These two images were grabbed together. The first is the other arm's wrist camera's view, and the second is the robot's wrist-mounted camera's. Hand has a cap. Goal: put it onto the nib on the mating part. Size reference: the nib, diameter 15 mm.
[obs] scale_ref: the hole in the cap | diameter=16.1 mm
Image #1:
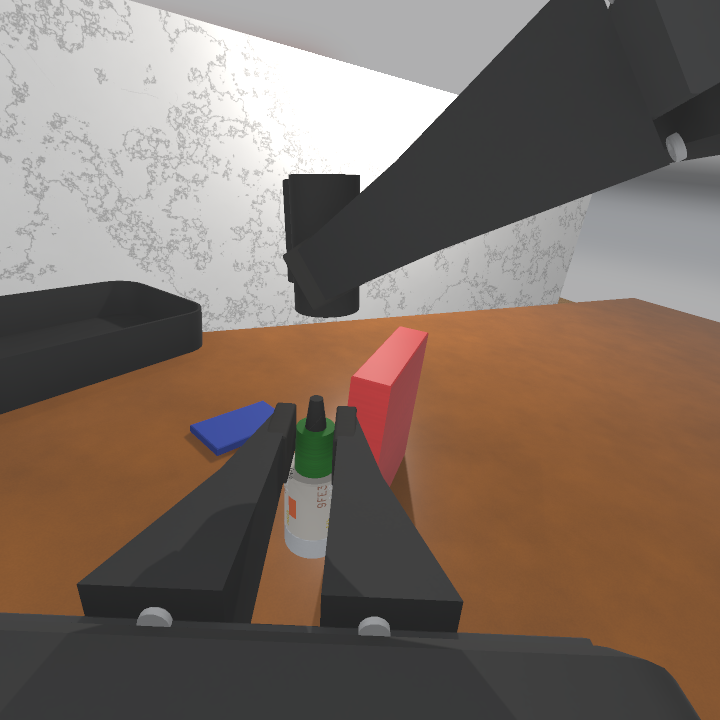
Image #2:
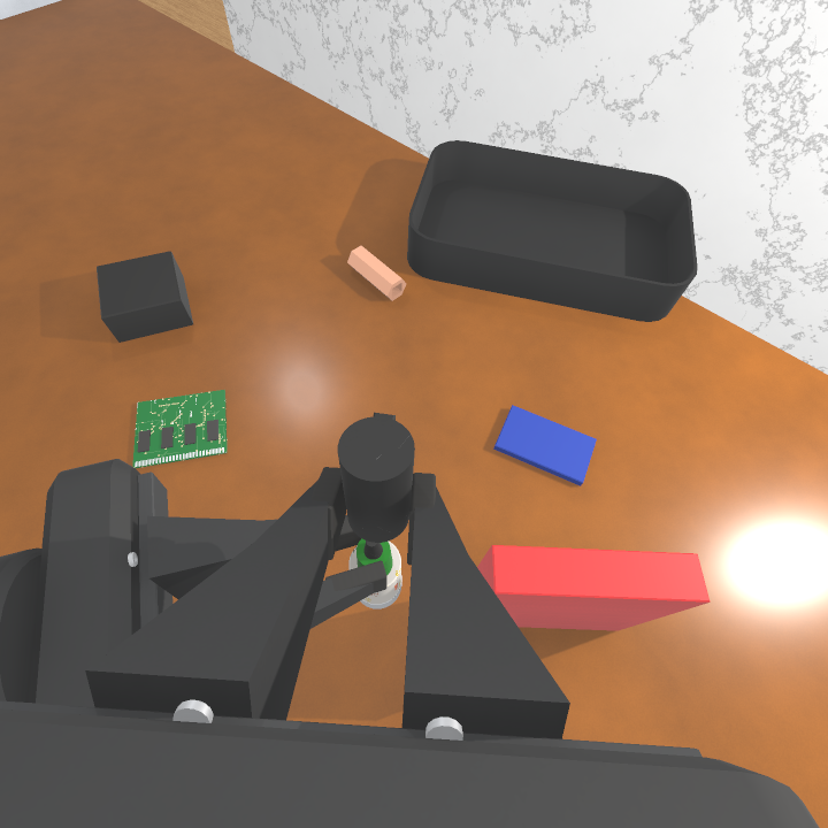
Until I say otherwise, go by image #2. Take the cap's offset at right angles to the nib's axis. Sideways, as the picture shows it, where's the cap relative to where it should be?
Too far right
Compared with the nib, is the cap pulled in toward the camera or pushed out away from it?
Pulled in
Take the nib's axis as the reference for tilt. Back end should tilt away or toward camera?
toward
